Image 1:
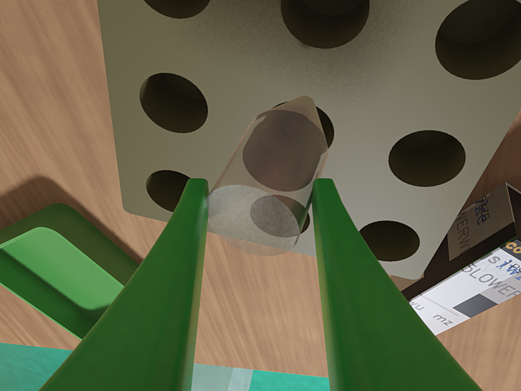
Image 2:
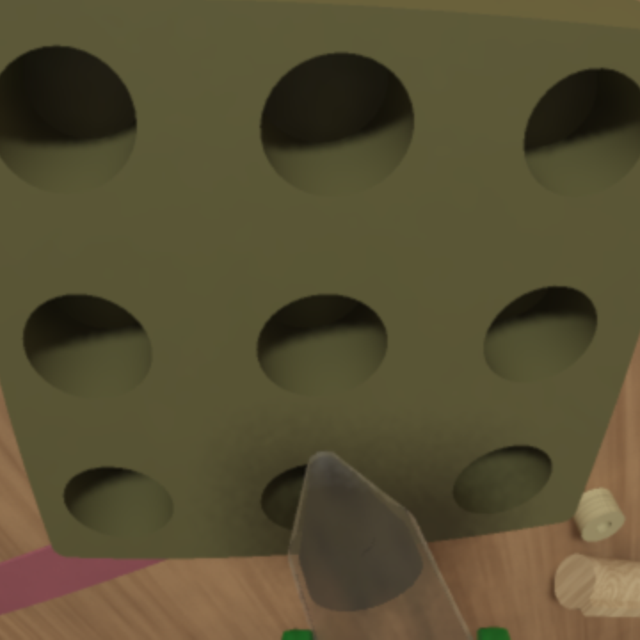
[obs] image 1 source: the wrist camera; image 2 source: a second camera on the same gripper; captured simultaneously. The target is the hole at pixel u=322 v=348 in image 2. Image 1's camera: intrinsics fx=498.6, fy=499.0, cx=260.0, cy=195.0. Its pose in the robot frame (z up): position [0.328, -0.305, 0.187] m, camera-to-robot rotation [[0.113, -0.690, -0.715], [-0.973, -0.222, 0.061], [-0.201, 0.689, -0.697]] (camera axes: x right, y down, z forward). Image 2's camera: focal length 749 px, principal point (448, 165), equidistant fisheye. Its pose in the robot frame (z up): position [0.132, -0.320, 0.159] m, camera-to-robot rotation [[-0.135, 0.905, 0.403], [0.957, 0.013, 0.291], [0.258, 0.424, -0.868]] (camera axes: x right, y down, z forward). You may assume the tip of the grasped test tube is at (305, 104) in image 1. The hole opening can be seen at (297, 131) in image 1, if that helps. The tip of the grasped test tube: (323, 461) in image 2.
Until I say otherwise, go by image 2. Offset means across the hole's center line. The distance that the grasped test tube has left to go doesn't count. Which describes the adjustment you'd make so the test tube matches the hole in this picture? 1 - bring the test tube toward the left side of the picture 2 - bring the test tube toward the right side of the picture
2
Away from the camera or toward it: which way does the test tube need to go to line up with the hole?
toward
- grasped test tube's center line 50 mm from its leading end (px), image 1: (252, 220)
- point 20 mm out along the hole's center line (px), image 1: (288, 169)
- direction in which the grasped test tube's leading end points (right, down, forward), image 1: [0.31, -0.67, 0.68]
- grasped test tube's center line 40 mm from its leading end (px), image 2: (388, 632)
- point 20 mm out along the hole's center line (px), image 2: (337, 421)
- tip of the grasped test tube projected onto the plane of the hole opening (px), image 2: (315, 421)
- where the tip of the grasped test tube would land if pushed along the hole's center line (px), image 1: (310, 84)
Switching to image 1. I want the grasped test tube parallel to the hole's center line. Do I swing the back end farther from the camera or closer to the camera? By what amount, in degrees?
closer, 1.0 degrees
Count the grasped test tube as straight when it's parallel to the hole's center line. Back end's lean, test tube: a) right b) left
b
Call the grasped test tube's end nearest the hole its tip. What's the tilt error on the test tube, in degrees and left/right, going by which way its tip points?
6.5° right
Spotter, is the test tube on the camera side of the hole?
Yes
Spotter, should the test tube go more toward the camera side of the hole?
No
